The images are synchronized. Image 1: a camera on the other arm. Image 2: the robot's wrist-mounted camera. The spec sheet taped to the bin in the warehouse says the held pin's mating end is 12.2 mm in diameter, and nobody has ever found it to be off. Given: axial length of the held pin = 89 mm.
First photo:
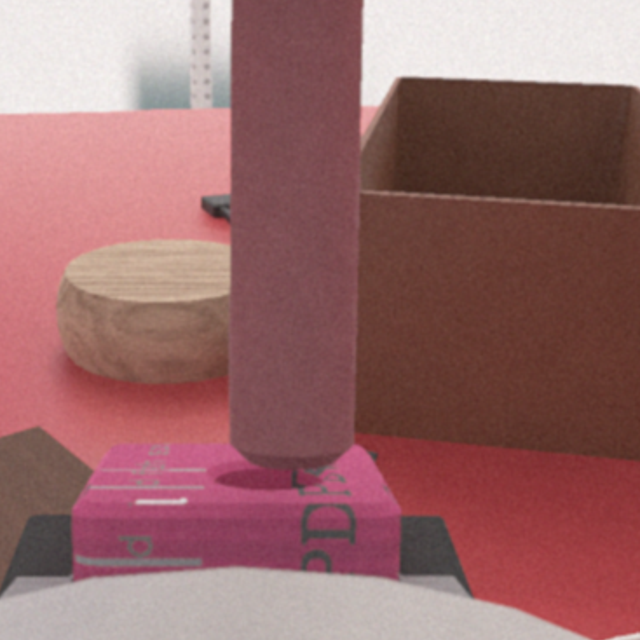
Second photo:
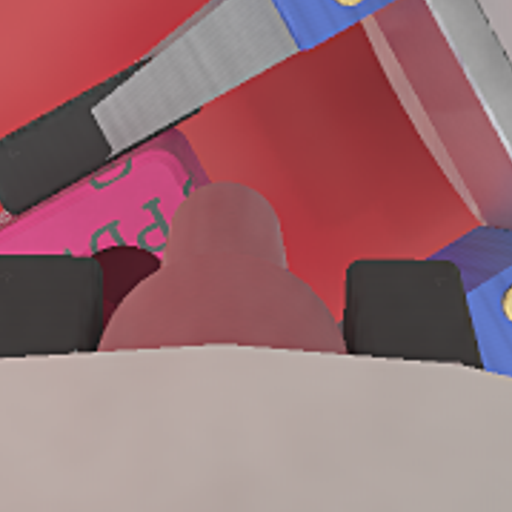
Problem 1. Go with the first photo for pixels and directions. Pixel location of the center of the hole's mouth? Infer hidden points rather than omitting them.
(268, 473)
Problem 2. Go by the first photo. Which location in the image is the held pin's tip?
(291, 459)
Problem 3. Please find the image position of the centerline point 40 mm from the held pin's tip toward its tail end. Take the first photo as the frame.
(296, 36)
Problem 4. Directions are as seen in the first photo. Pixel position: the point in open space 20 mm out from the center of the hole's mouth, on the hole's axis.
(270, 298)
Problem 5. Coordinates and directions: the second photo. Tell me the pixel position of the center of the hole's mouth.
(122, 301)
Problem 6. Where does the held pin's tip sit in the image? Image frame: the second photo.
(224, 235)
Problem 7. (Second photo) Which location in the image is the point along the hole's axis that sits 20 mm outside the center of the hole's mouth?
(109, 344)
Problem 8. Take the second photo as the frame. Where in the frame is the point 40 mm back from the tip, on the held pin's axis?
(223, 316)
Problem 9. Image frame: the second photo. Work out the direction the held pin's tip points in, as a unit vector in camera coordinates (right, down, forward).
[-0.03, -0.03, 1.00]
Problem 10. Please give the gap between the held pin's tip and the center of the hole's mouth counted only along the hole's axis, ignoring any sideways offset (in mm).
5.1 mm
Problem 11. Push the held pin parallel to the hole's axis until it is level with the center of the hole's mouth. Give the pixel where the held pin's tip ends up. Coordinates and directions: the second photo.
(225, 227)
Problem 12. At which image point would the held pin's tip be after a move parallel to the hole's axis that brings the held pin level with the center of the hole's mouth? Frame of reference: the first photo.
(290, 509)
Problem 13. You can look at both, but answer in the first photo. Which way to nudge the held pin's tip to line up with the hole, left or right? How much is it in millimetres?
left, 2.4 mm
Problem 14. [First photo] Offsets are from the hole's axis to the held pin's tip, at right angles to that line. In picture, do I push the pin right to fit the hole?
No
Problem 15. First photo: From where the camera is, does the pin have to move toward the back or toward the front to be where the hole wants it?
back
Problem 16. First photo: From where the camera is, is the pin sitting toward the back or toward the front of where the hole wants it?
front
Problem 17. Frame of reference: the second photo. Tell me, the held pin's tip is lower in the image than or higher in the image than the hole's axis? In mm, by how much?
higher, 8.3 mm
